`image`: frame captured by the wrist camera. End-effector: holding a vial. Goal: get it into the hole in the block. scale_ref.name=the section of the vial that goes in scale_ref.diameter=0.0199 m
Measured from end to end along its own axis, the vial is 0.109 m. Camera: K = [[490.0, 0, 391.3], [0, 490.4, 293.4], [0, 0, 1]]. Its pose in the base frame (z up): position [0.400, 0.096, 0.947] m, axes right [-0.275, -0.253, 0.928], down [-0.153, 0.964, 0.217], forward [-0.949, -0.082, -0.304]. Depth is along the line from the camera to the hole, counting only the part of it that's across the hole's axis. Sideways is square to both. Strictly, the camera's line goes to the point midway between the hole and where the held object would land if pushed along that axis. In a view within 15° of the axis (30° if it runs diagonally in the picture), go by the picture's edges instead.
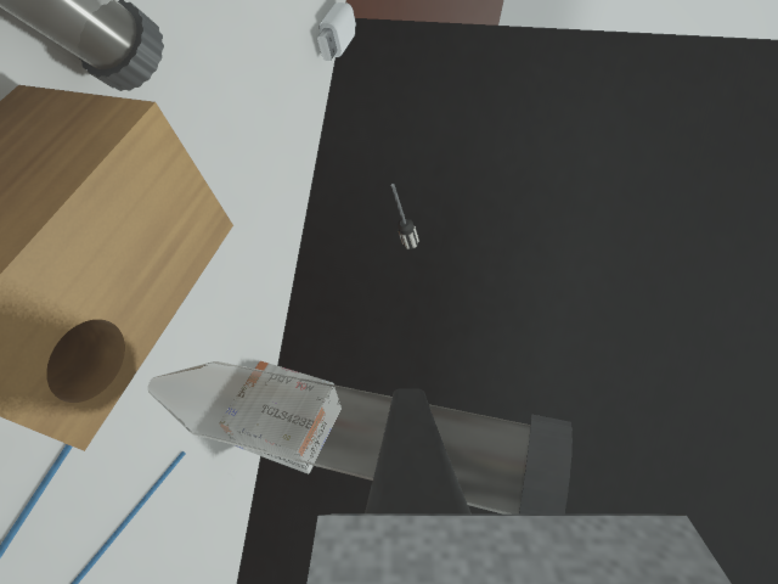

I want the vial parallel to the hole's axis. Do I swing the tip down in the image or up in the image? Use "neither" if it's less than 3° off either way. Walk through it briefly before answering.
Tip at [154, 385]
50 mm back along its center line: [316, 422]
If it were straight, that would be at [310, 440]
The difference has a component of 18.6 px up in the image
At about 4.18 px/mm, that's 18.6 / 4.18 = 4.4 mm
Its back end leans asin(4.4 / 50) = 5° that way, so its tip points down in the image
Answer: Up

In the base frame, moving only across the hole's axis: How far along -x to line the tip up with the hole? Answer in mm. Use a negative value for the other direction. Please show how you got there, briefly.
Move down in the image ≈ -0.4 mm, along [0.25, 0.97, 0.00]
Move farther from the camera ≈ -18.7 mm, along [-0.97, 0.25, 0.00]
x: -0.4 × 0.25 + -18.7 × -0.97 = 18.0 mm
Answer: -18.0

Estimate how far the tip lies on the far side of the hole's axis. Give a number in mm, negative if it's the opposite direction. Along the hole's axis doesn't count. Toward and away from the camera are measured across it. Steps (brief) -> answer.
Tip at [154, 385], hole at [88, 360]
Gap along the axis ≈ 6.0 mm
Pushed straight in, it lands at [138, 379]
Its miss has a component of 52.5 px farther from the camera
Scale that way ≈ 2.81 px/mm
Offset = 52.5 / 2.81 = 18.7 mm
Answer: 18.7

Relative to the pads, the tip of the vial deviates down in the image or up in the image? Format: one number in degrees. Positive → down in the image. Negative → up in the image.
0

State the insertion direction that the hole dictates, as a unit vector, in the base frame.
[0.00, 0.00, -1.00]

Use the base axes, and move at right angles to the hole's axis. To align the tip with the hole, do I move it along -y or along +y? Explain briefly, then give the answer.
Move down in the image ≈ -0.4 mm, along [0.25, 0.97, 0.00]
Move farther from the camera ≈ -18.7 mm, along [-0.97, 0.25, 0.00]
y: -0.4 × 0.97 + -18.7 × 0.25 = -5.1 mm
Answer: -y

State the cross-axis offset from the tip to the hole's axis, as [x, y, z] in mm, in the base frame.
[18.0, -5.1, 0.0]

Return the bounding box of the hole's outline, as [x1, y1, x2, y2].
[46, 319, 124, 402]

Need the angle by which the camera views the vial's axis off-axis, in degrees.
51°

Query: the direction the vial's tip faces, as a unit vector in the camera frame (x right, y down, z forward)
[-0.95, -0.14, 0.28]
